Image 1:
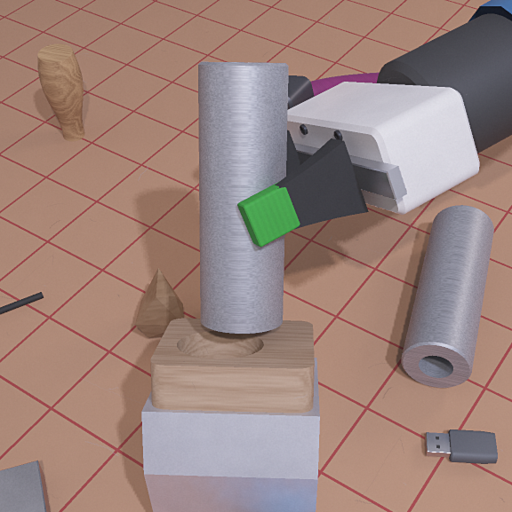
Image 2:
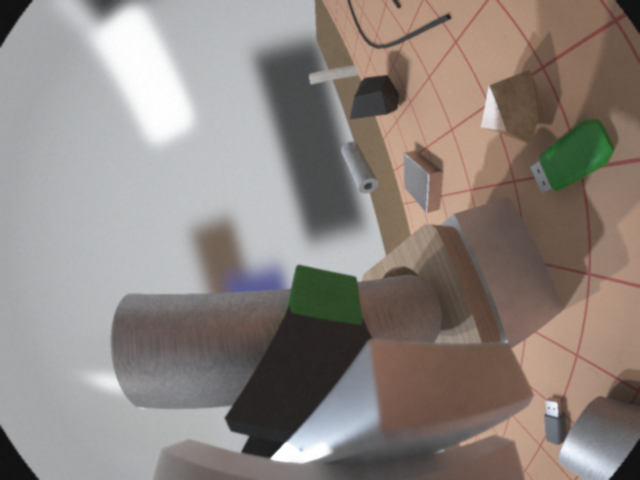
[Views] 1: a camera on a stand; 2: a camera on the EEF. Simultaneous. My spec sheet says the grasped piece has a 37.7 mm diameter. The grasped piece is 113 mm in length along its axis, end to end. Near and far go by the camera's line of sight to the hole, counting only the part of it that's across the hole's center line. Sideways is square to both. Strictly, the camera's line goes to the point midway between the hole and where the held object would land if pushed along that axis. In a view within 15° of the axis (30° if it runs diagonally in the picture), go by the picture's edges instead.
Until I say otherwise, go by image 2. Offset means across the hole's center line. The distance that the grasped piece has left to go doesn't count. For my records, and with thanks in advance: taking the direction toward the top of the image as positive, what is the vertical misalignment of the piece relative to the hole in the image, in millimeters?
-7.1 mm
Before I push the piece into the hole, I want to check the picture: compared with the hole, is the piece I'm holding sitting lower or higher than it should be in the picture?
lower
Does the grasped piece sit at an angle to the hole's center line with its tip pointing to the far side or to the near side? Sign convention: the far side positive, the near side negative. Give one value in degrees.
-1
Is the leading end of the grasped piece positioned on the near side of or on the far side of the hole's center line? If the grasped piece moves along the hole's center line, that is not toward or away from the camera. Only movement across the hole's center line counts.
near side
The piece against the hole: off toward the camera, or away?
toward the camera
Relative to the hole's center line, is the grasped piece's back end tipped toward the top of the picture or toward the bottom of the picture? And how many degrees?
0°
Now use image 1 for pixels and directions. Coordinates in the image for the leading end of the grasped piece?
(241, 320)
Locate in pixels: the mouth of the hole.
(220, 344)
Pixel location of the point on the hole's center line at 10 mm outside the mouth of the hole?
(220, 322)
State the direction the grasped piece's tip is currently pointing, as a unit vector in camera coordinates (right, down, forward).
[-0.01, 0.95, 0.30]
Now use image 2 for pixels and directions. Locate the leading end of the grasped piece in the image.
(409, 314)
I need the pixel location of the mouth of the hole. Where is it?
(401, 302)
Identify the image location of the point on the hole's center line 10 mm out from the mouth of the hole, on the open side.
(387, 305)
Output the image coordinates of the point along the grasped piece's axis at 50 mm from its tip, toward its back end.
(311, 338)
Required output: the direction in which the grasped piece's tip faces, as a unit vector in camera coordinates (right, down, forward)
[0.90, 0.00, 0.44]
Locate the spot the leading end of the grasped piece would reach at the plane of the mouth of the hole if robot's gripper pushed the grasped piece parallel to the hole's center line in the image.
(420, 310)
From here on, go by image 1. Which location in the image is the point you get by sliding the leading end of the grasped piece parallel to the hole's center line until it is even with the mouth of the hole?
(241, 336)
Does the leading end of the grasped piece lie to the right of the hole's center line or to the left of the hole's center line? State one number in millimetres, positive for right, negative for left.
9.6
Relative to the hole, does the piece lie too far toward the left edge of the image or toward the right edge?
It lies too far toward the right edge.
